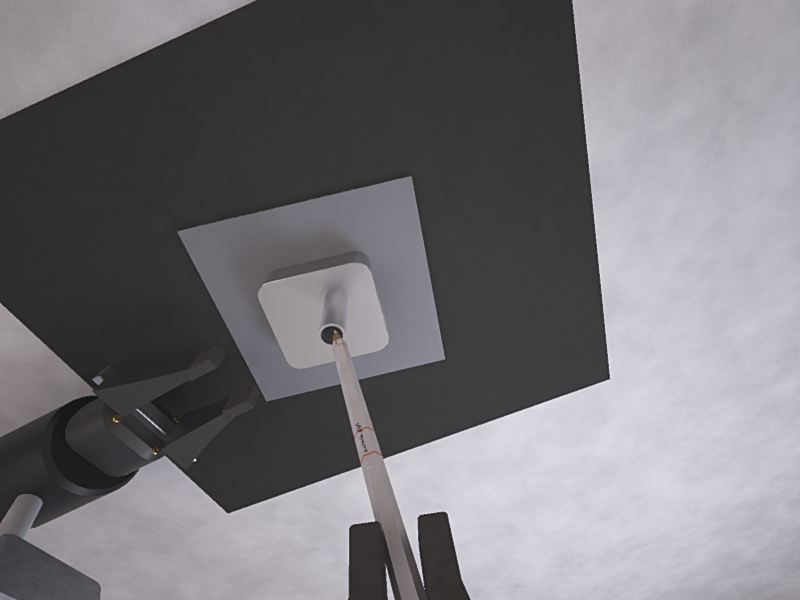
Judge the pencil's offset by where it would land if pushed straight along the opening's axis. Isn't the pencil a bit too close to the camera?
Yes

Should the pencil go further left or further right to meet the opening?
left

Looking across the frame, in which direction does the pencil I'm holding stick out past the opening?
To the right.

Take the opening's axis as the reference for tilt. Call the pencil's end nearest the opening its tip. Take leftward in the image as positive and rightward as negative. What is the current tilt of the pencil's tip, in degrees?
12°

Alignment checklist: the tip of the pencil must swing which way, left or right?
right
